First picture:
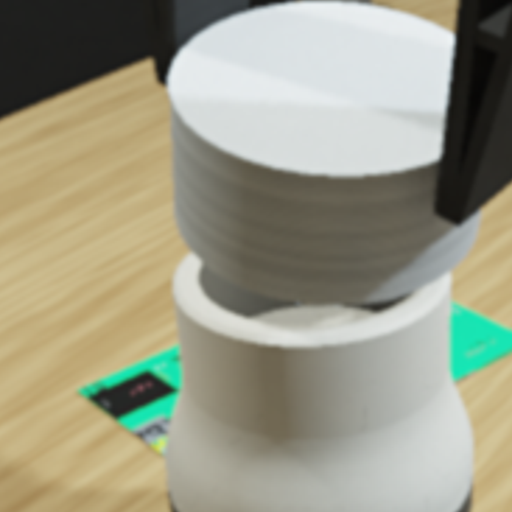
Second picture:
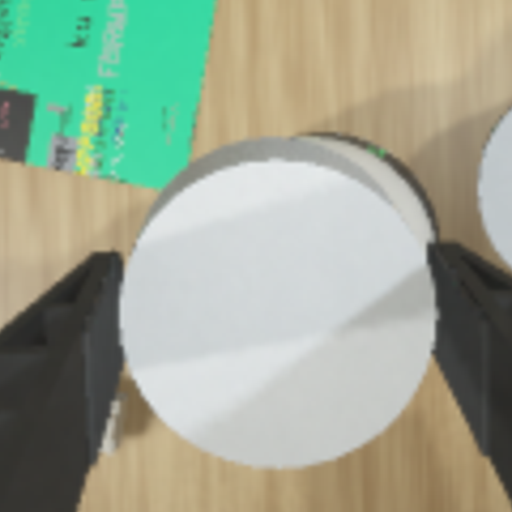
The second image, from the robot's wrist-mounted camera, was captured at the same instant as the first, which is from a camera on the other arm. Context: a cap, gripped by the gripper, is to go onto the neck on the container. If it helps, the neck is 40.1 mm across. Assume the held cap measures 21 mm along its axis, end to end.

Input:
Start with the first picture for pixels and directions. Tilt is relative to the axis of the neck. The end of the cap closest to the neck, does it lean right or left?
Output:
It leans left.
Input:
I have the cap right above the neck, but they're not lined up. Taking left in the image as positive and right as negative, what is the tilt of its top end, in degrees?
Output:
-3.9°
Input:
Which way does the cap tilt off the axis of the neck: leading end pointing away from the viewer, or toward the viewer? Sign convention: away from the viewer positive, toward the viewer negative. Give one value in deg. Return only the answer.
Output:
12.4
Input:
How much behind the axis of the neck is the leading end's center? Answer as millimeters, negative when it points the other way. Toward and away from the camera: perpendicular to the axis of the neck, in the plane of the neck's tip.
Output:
3
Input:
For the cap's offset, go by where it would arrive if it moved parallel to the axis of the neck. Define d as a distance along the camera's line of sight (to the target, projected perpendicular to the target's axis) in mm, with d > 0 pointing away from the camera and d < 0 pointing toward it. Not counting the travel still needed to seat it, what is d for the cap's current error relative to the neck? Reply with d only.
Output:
3
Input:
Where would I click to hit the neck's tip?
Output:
(311, 269)
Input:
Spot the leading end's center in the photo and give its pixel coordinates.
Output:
(326, 206)
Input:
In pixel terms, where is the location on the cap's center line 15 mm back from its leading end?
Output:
(331, 118)
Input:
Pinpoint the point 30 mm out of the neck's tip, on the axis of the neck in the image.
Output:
(303, 71)
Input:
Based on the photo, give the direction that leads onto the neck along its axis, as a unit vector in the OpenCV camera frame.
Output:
[0.02, 0.85, 0.52]
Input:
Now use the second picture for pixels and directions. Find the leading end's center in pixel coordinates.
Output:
(272, 274)
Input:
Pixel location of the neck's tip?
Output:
(281, 291)
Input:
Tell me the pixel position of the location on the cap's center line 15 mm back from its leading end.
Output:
(275, 303)
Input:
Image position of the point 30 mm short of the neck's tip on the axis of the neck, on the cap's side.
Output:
(247, 327)
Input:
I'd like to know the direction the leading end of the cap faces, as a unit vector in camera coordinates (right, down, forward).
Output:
[0.03, -0.11, 0.99]
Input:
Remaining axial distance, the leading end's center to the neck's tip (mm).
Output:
9 mm
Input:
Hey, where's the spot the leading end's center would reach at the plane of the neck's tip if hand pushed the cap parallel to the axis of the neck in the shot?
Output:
(281, 267)
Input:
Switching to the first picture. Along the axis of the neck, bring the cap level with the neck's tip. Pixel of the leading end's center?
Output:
(328, 259)
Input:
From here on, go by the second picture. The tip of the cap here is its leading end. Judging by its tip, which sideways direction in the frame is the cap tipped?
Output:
Left
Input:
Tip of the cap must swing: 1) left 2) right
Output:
2
